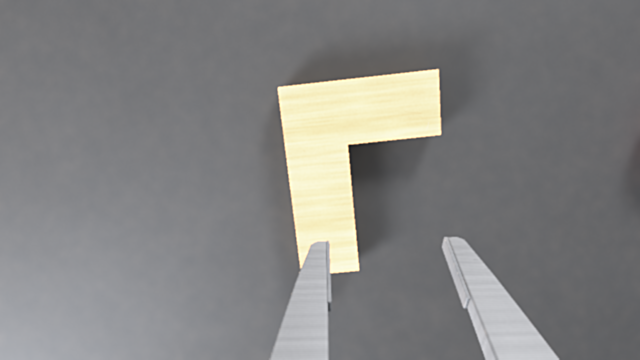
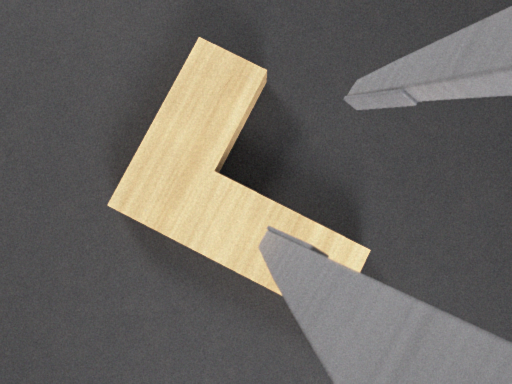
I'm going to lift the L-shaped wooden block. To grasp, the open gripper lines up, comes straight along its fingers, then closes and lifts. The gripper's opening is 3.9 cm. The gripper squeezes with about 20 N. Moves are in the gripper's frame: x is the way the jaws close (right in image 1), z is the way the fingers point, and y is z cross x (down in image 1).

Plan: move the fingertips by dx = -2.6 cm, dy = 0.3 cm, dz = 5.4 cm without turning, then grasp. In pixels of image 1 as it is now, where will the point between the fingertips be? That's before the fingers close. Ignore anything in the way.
(314, 164)

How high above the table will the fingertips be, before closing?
1.0 cm

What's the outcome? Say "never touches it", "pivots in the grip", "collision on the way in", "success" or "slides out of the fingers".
success

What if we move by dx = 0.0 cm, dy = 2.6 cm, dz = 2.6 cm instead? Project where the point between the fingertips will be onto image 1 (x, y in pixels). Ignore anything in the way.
(373, 240)

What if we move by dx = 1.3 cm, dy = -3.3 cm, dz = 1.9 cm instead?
(424, 130)

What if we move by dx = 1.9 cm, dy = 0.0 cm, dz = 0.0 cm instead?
(440, 241)

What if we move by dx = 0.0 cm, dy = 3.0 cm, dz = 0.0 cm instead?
(381, 295)
